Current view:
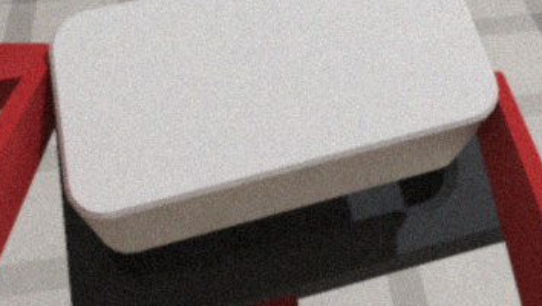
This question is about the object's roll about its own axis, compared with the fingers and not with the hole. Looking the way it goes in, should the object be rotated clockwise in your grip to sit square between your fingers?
Yes
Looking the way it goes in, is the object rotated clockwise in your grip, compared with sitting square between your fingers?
No
